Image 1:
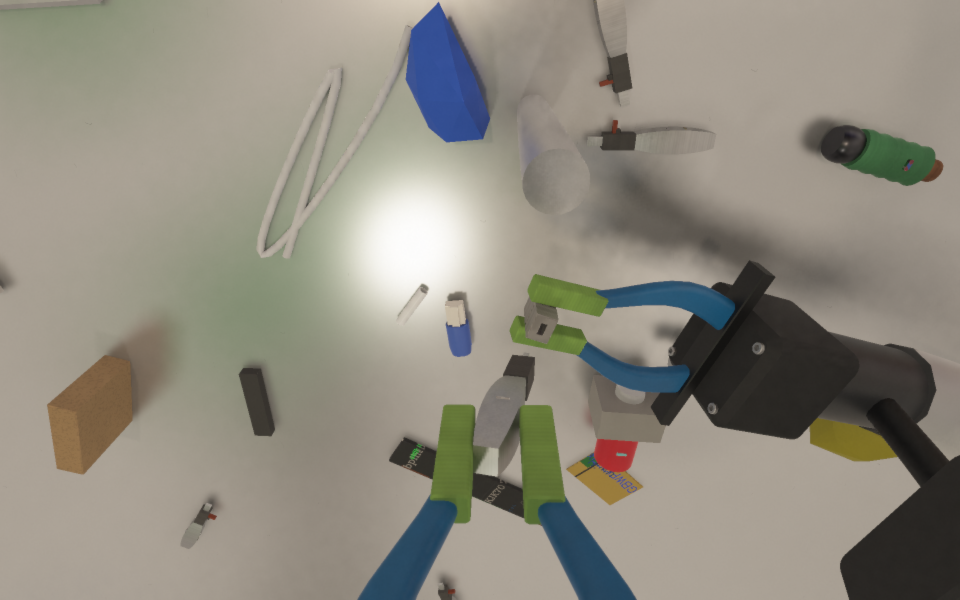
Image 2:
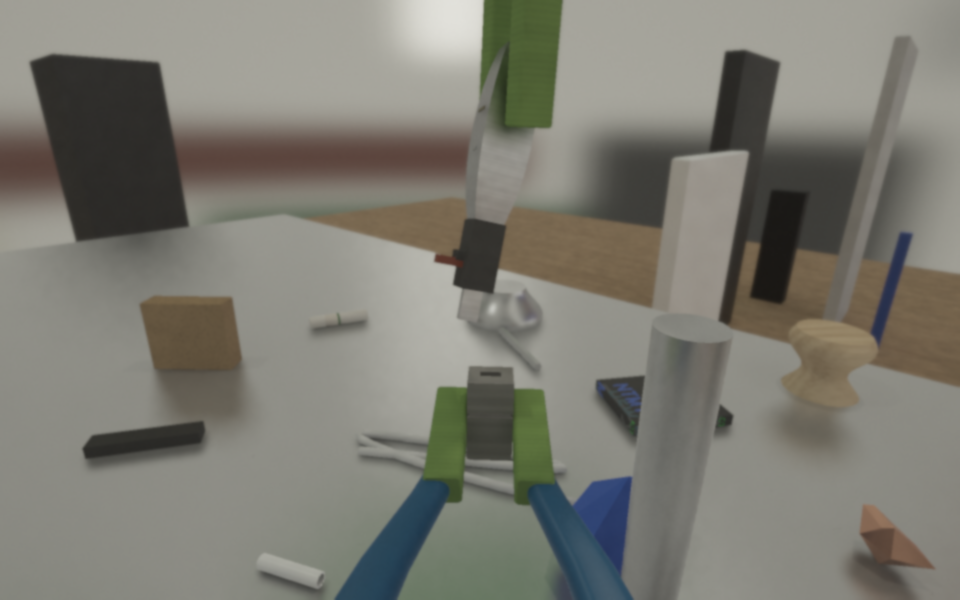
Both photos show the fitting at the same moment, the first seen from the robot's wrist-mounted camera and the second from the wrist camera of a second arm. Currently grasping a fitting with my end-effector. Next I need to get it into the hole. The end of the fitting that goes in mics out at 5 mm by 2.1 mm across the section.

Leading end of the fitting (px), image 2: [466, 320]
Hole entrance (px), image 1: [542, 329]
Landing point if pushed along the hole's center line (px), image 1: [525, 339]
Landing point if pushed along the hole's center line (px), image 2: [466, 365]
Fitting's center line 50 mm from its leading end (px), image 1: [499, 425]
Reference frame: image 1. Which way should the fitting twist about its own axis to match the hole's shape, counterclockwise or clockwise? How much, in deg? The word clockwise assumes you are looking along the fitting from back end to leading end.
Clockwise, 20°
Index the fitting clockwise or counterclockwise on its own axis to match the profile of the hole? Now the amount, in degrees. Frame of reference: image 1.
Clockwise, 20°
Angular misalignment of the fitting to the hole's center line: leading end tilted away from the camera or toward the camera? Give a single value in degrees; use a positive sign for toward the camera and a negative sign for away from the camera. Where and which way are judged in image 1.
-16
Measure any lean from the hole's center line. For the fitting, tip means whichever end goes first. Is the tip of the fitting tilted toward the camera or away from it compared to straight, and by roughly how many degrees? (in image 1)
Away from the camera, 16°
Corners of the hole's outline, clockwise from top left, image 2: [480, 371], [501, 371], [501, 376], [480, 375]
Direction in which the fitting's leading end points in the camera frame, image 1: [0.24, -0.25, 0.94]
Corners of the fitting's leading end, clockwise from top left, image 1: [523, 352], [529, 352], [529, 365], [523, 364]
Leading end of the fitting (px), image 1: [526, 358]
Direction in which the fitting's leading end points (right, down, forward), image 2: [-0.19, 0.98, 0.07]
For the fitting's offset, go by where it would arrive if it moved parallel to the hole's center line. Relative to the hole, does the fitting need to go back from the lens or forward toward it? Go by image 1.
Forward toward the lens, 3.8 mm.
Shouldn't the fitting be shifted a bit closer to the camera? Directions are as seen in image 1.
Yes
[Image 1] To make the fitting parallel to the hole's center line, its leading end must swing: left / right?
Left
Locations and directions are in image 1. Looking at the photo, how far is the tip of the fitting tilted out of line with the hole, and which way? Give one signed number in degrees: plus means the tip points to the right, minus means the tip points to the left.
9°
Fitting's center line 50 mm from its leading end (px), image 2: [504, 123]
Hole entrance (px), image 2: [490, 373]
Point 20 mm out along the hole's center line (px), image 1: [545, 360]
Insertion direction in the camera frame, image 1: [0.04, -0.49, 0.87]
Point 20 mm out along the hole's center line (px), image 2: [492, 299]
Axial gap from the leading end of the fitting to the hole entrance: 12.7 mm
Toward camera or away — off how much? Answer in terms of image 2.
4.6 mm away from the camera.
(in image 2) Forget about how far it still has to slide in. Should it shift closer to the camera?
Yes
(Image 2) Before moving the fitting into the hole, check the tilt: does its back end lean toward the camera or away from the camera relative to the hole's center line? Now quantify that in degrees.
Away, 15°
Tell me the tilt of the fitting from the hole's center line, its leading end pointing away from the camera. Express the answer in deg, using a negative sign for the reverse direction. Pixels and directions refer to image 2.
-15
